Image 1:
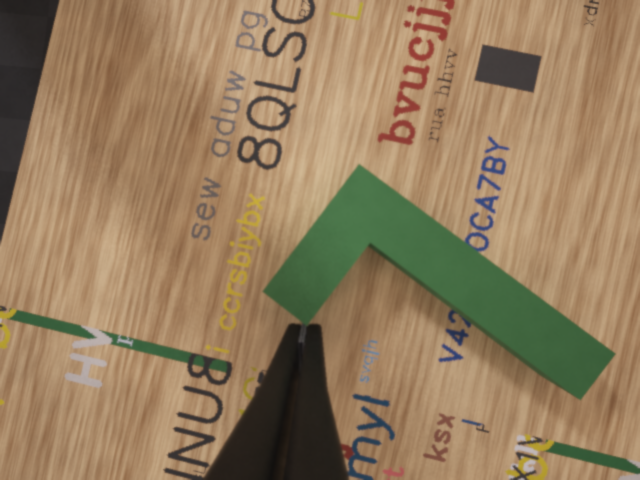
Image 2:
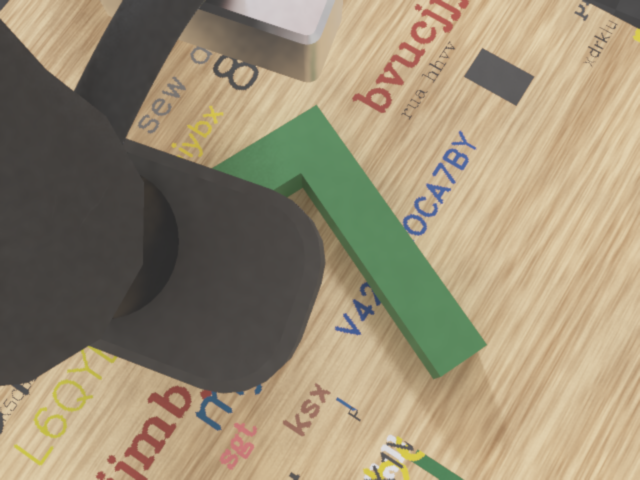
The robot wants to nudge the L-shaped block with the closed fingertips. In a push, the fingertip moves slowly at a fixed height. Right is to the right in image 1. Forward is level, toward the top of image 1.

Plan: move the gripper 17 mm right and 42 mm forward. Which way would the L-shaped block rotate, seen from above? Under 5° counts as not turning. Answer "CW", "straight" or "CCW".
CW
